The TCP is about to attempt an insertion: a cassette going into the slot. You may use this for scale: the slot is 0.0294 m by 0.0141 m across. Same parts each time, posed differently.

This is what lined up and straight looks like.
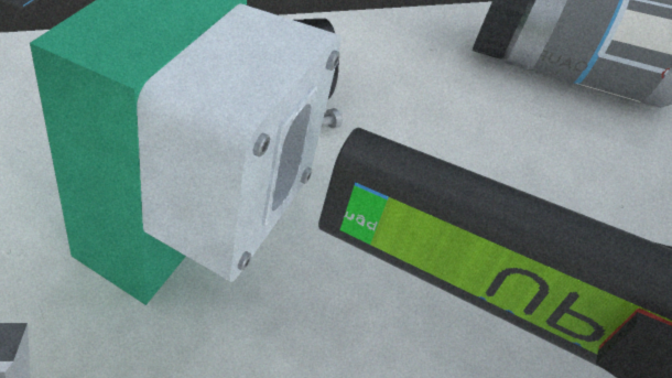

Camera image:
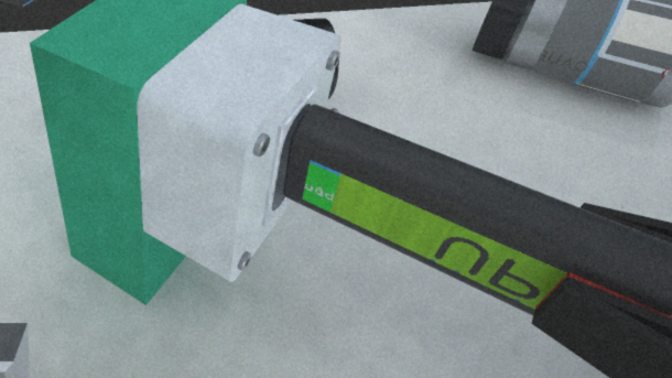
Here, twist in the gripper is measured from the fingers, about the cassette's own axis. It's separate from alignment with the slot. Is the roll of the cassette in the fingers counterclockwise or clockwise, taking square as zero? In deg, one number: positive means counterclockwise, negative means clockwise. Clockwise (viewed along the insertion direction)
+6.2
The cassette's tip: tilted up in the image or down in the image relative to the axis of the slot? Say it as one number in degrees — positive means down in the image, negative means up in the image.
-0.3
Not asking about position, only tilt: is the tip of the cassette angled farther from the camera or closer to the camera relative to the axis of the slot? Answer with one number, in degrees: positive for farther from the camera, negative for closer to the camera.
-2.0
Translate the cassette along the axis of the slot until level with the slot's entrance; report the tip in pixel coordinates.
(294, 150)
